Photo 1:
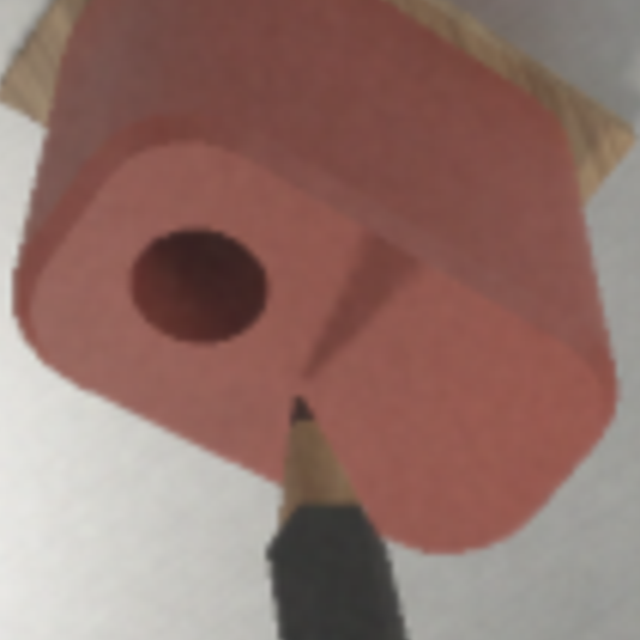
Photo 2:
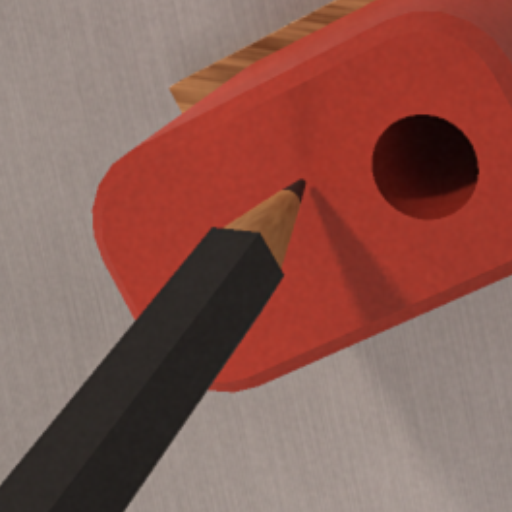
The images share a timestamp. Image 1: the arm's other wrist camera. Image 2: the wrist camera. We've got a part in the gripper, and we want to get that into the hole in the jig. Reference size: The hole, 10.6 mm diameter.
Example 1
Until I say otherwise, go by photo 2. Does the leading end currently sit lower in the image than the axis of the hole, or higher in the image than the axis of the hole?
lower
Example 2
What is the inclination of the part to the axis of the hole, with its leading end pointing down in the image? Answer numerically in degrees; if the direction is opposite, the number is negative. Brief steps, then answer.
Leading end at [301, 182]
50 mm back along its center line: [118, 427]
If it were straight, that would be at [126, 360]
The difference has a component of 69.6 px down in the image
At about 12.71 px/mm, that's 69.6 / 12.71 = 5.5 mm
Its tail end leans asin(5.5 / 50) = 6° that way, so its leading end points up in the image
Answer: -6
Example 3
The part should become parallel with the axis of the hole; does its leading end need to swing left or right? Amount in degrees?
left, 1°
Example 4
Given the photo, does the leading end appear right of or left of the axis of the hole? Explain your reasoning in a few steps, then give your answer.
Leading end at [301, 182], hole at [424, 167]
Gap along the axis ≈ 1.5 mm
Pushed straight in, it lands at [305, 178]
Its miss has a component of 119.1 px left
Scale that way ≈ 9.93 px/mm
Offset = 119.1 / 9.93 = 12.0 mm
Answer: left
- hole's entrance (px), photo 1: [199, 287]
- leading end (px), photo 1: [298, 399]
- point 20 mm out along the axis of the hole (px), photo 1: [187, 429]
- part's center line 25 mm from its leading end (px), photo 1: [332, 577]
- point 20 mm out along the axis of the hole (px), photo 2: [379, 225]
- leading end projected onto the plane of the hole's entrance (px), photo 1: [298, 389]
